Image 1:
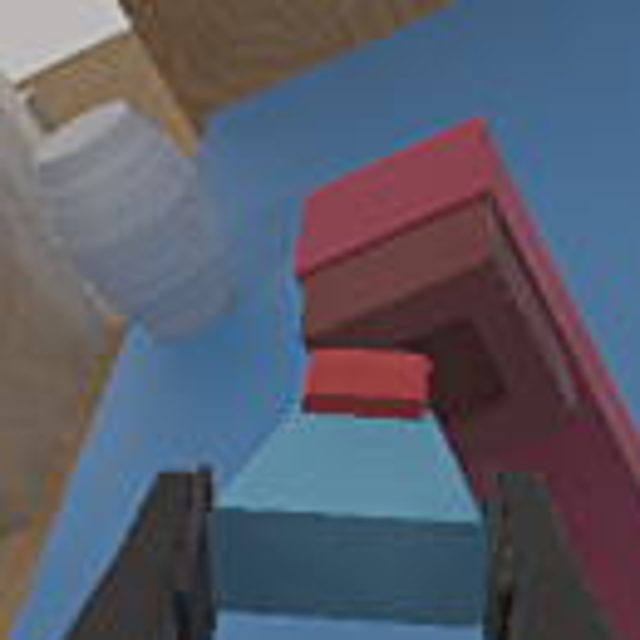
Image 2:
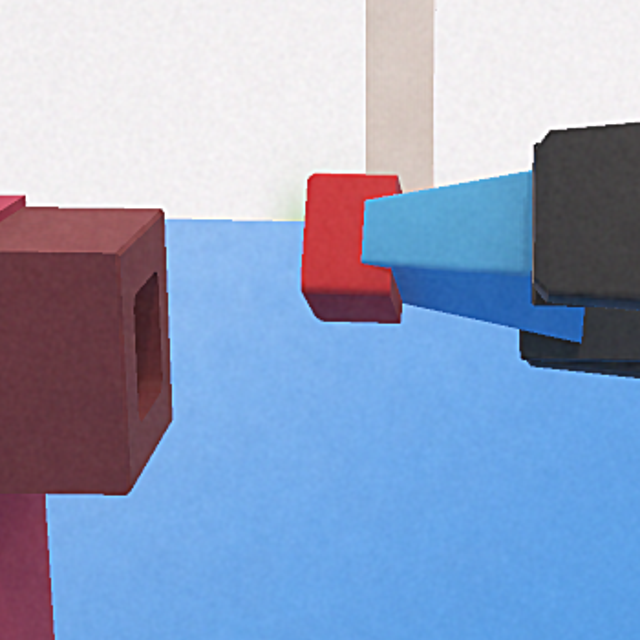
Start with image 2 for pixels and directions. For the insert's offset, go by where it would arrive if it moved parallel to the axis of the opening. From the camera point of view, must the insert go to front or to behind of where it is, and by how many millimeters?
To behind, 6 mm
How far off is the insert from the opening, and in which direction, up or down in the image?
11 mm up
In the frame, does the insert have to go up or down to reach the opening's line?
It has to go down in the frame.
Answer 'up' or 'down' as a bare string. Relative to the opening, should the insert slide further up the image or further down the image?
down
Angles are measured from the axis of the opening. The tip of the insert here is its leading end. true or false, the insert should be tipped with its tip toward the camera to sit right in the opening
true
